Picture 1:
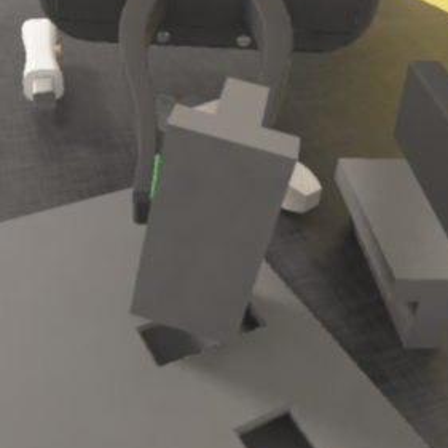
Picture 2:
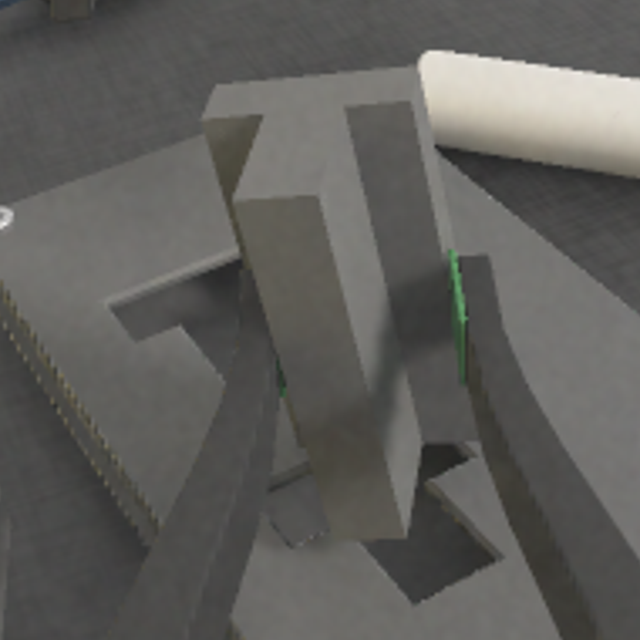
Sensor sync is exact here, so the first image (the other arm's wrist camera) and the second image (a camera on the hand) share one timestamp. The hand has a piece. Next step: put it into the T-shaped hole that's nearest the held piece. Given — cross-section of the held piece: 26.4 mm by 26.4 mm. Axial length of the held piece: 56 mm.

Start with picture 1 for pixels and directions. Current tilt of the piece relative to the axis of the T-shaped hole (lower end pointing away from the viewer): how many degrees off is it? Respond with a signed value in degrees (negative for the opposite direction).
2
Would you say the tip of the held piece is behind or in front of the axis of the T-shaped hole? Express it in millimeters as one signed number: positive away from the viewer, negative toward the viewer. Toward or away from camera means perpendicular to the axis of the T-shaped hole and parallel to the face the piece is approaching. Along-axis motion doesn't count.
-2.2
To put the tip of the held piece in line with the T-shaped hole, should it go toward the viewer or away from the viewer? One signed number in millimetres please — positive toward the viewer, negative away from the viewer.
-2.2
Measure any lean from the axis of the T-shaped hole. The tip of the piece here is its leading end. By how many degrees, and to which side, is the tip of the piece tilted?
8° to the left
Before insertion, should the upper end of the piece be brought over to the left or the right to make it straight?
left
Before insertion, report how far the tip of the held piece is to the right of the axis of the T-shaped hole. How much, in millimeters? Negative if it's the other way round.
1.4
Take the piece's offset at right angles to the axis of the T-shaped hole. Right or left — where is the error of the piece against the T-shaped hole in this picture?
Right
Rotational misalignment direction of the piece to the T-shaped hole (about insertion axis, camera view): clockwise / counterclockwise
clockwise
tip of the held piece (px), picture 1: (191, 290)
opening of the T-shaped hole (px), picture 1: (185, 302)
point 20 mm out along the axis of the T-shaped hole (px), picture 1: (189, 245)
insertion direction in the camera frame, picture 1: [-0.03, 0.87, 0.49]
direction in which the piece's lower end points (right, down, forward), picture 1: [-0.16, 0.84, 0.52]
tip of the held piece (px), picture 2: (383, 469)
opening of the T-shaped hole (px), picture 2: (395, 511)
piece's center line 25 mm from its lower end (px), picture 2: (348, 335)
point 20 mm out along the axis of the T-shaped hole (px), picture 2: (390, 411)
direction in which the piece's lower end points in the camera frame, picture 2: [0.20, 0.86, 0.48]
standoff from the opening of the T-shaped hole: 6.6 mm
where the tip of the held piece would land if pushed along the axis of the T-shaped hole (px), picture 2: (385, 501)
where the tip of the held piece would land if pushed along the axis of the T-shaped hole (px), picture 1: (190, 308)
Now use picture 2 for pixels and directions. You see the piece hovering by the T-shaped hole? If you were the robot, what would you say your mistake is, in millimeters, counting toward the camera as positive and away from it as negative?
-2.2 mm
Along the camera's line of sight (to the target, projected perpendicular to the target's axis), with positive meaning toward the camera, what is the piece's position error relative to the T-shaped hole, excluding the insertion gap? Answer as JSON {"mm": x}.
{"mm": -2.2}
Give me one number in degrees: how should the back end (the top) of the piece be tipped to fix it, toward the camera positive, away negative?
+2°
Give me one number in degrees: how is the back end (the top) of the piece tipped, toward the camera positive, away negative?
-2°
